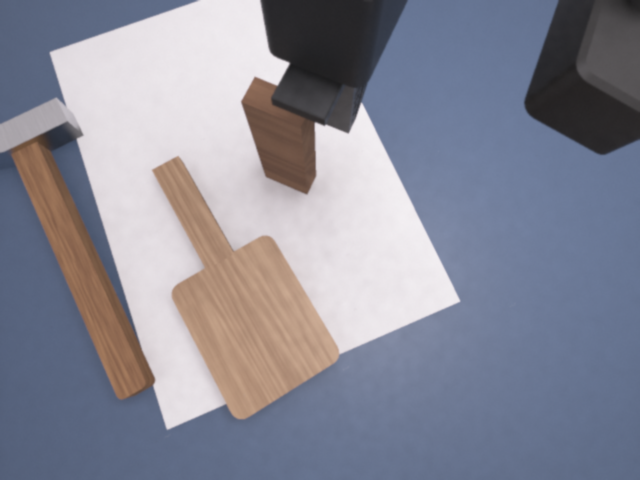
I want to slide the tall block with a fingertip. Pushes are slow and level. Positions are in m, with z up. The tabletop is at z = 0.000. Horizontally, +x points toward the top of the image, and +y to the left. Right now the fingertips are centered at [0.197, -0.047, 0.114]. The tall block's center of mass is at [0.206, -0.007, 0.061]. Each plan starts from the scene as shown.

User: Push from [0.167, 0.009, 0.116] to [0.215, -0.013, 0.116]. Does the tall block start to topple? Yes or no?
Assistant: Yes

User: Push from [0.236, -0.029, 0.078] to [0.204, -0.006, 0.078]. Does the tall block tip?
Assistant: Yes

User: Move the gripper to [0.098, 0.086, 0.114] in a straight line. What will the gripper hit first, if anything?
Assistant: The tall block
